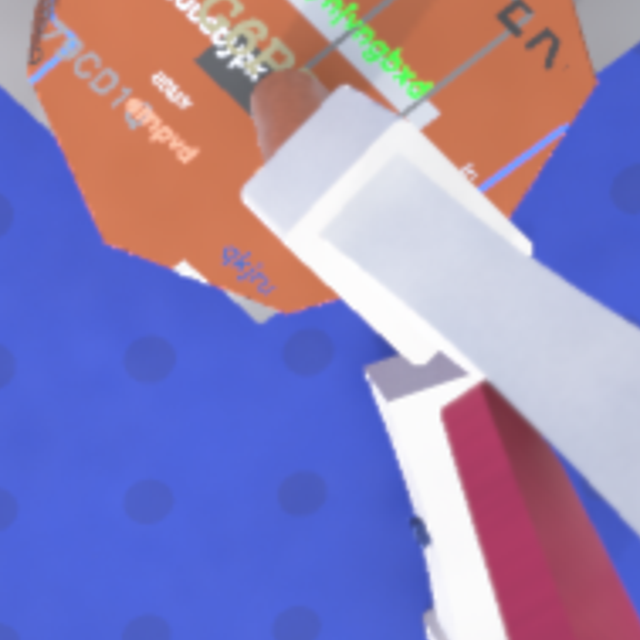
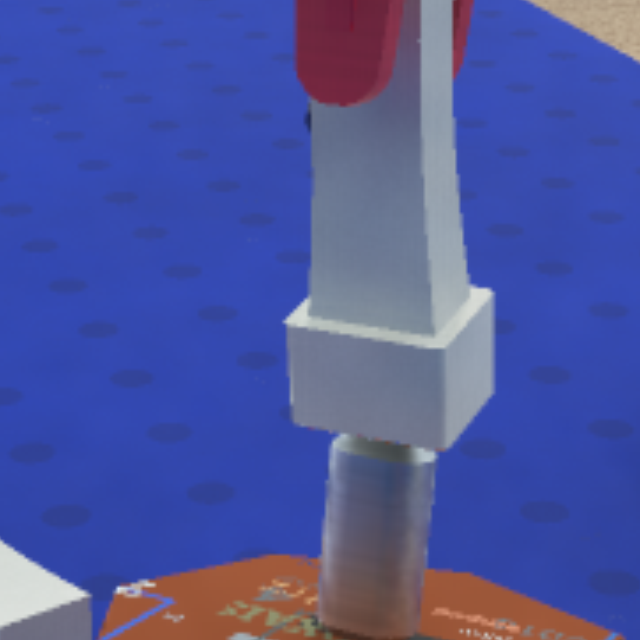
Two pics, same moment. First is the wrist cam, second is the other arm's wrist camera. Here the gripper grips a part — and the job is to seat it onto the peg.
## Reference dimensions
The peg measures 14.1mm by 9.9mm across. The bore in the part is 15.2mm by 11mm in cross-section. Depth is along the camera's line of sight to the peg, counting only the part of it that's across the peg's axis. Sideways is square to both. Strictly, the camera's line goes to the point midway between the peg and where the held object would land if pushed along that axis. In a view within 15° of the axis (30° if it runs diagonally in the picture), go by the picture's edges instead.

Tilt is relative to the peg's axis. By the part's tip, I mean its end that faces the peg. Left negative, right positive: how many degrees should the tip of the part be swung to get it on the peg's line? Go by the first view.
15°

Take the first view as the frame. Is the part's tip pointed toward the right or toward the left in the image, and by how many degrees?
Toward the left, 15°

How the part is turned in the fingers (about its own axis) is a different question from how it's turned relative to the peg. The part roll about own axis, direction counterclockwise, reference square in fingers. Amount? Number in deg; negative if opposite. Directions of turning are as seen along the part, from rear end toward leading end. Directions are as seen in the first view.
0

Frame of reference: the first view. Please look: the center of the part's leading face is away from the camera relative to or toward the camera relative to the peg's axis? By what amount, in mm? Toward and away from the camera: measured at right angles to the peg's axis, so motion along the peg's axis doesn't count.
toward, 4.0 mm

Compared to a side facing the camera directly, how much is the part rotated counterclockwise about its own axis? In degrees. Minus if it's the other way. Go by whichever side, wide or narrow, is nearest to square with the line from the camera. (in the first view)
-4

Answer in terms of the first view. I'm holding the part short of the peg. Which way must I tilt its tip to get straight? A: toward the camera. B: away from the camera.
A

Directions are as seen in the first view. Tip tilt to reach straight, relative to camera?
6° toward the camera.
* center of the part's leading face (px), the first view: (353, 198)
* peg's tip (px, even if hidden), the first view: (329, 212)
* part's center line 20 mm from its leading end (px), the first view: (439, 267)
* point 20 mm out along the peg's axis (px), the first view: (362, 315)
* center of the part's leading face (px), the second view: (393, 407)
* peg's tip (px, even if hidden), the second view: (385, 434)
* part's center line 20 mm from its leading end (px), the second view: (387, 263)
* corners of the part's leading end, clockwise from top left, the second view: (344, 364), (496, 390), (446, 454), (288, 424)
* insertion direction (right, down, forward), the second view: [-0.08, 0.96, 0.27]
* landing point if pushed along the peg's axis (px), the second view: (389, 445)
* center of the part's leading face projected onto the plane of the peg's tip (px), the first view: (345, 176)

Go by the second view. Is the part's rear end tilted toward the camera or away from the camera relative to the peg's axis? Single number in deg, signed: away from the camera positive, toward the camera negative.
-15

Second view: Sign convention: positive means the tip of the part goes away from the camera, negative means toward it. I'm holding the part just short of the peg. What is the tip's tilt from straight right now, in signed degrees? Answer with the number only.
15
